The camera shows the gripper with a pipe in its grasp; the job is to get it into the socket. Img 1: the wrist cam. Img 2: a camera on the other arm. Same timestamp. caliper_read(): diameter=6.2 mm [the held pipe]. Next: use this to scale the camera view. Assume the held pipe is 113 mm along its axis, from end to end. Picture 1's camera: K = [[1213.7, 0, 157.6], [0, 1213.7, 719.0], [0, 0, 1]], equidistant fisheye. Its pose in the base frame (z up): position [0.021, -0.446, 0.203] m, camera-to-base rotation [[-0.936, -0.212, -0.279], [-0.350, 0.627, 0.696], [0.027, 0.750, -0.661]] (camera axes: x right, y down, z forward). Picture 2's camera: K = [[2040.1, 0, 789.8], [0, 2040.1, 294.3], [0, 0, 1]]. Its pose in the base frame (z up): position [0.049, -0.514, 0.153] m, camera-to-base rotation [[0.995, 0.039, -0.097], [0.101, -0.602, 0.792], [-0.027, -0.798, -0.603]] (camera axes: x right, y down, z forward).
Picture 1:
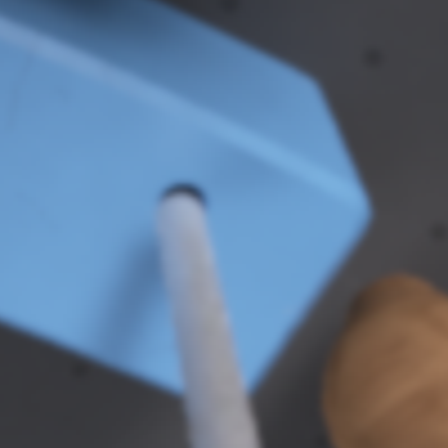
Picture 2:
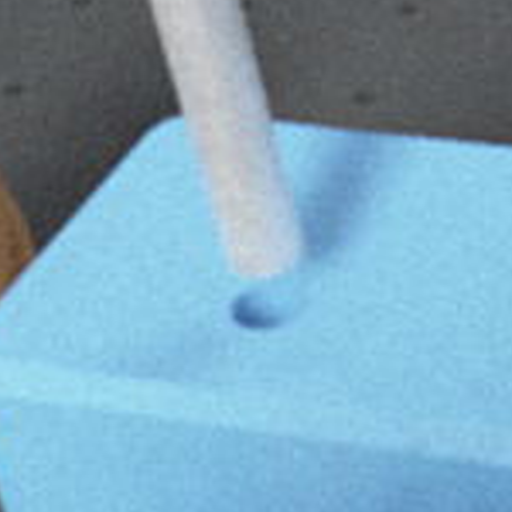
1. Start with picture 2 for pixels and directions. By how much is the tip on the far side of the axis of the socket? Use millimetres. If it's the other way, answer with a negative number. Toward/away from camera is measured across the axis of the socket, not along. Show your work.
Picture 2: tip at x=266, y=254, socket at x=269, y=305
Picture 1: tip at x=179, y=215, socket at x=183, y=204
Let g be the gap along the axis, d the offset away from picture 2's camera, and s the offset to the right in picture 2
s ≈ 0.7 mm
In picture 2 it looks 4.2 mm out along the axis: 0.81 g + 0.58 d = 4.2
In picture 1 it looks 1.4 mm out along the axis: 0.41 g + 0.91 d - 0.03 s = 1.4
Solving: g = 6.0 mm, d = -1.1 mm
So: -1.1

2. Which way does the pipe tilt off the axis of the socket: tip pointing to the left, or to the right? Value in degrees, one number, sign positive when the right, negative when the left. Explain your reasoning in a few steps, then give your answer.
Tip at x=266, y=254
20 mm back along its center line: x=206, y=41
If it were straight, that would be at x=218, y=41
The difference has a component of 11.7 px to the left
At about 13.58 px/mm, that's 11.7 / 13.58 = 0.9 mm
Its tail end leans asin(0.9 / 20) = 3° that way, so its tip points to the right
So: 3

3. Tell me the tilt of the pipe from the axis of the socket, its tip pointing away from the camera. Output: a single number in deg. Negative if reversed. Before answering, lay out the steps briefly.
If it were straight, the pipe would be seen about 56° from end-on
It's seen about 57° from end-on
Its tail end leans 57 - 56 = 1° further from the camera, so its tip points nearer to the camera
So: -1
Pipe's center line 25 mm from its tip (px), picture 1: x=198, y=308
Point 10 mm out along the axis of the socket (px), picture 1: x=186, y=235
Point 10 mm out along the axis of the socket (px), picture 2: x=246, y=207
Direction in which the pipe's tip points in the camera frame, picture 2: [0.07, 0.80, 0.60]
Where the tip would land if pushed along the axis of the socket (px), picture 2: x=279, y=311
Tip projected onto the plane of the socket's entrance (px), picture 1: x=177, y=197

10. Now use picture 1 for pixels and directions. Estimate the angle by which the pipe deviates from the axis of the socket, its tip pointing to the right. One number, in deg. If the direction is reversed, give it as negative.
-2

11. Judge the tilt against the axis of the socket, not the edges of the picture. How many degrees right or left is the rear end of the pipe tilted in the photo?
2° right.
